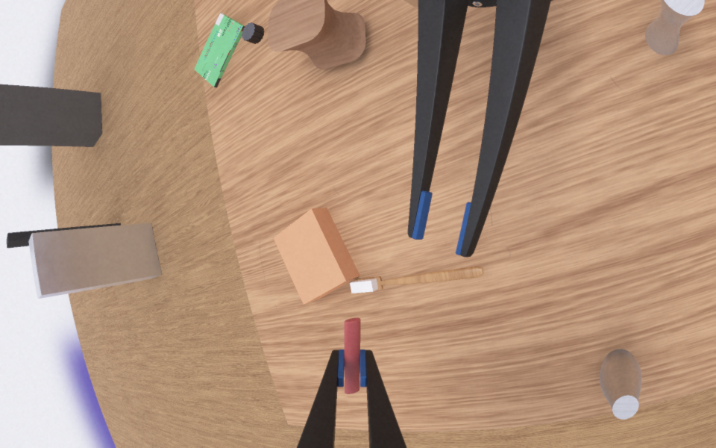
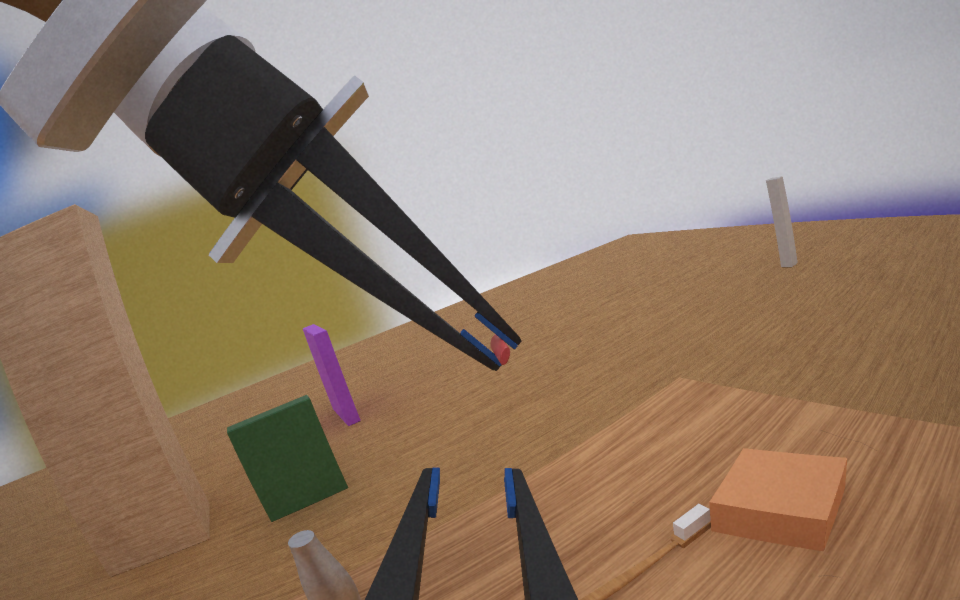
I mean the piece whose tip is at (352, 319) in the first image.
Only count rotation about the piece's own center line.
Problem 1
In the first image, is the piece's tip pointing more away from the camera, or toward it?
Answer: Toward
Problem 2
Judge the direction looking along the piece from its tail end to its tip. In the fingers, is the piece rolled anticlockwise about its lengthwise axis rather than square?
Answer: No
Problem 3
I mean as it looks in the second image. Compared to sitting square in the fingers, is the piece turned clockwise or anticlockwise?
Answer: Anticlockwise
